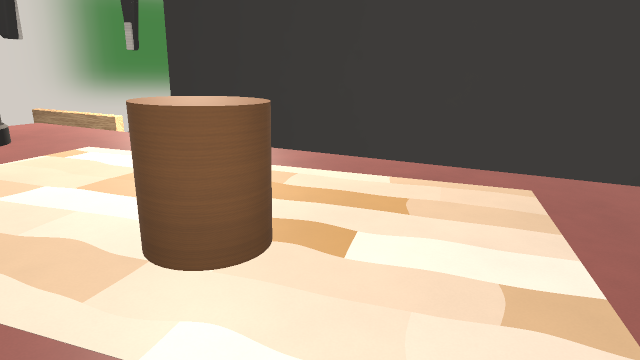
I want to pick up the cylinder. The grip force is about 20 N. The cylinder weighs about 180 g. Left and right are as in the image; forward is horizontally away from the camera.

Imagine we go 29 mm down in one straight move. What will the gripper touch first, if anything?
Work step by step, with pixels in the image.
Path of the gripper's tip: (84, 45) to (90, 90)
Height above the table: 95 mm to 66 mm
Nothing is in the way.
Answer: Nothing
